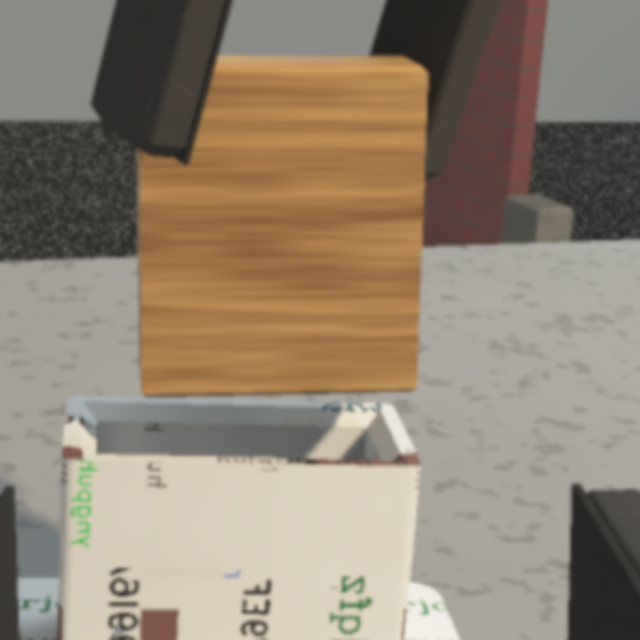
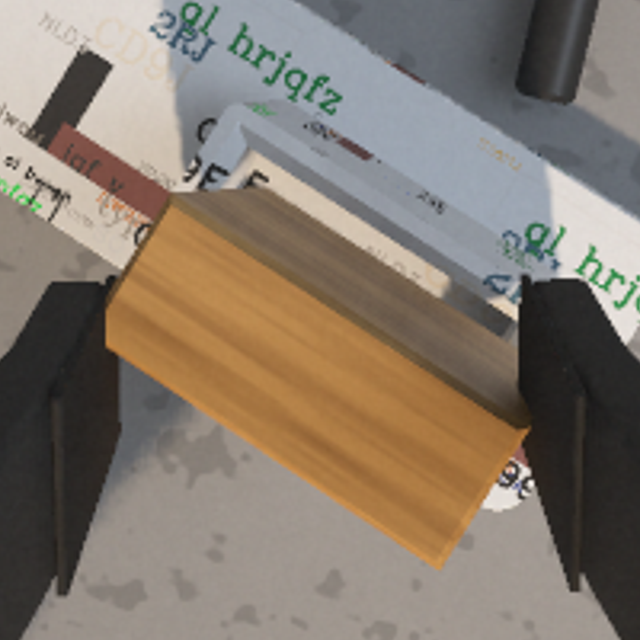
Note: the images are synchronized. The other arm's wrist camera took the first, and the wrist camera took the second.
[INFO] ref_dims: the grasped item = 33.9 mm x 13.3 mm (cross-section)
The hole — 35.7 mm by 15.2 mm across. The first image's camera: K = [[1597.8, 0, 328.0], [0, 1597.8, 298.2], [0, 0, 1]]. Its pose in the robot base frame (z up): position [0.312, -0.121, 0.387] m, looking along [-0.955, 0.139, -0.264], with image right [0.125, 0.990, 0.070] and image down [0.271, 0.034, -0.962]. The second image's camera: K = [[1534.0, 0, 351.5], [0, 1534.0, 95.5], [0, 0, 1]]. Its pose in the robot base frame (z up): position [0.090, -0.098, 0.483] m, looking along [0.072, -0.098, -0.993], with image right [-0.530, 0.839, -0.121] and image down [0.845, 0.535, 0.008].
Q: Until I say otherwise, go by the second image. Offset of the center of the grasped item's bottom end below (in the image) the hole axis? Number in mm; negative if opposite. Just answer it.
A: 2.5

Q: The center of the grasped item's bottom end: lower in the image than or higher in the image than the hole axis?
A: lower

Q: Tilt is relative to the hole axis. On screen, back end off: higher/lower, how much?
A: Higher, 3.2°

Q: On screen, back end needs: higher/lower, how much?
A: Lower, 3.2°

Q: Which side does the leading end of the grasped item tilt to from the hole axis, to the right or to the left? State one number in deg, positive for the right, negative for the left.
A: 1.2

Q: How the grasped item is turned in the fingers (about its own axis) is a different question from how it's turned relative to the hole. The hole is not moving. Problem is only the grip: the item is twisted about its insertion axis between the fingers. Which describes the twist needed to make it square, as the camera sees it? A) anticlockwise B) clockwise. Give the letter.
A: A

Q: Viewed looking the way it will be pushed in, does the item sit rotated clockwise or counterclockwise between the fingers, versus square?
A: clockwise

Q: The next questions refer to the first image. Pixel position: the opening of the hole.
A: (238, 429)

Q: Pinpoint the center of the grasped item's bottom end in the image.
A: (275, 381)

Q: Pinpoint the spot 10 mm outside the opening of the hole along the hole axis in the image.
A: (242, 355)

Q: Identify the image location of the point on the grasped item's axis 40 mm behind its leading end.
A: (278, 62)

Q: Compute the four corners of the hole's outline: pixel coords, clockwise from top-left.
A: (97, 406), (367, 413), (386, 454), (95, 448)

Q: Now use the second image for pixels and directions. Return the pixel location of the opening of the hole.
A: (343, 293)

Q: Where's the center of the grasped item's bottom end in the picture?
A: (368, 327)

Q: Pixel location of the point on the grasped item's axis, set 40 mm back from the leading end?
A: (301, 379)

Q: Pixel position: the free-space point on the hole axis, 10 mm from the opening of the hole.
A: (331, 307)

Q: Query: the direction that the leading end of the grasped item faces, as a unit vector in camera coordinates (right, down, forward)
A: [0.14, 0.05, 0.99]

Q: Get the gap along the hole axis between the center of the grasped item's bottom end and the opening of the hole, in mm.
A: 6.7 mm

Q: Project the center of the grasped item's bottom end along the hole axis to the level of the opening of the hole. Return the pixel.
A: (375, 317)

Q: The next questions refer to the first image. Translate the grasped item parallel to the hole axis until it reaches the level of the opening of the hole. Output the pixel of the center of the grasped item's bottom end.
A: (272, 431)
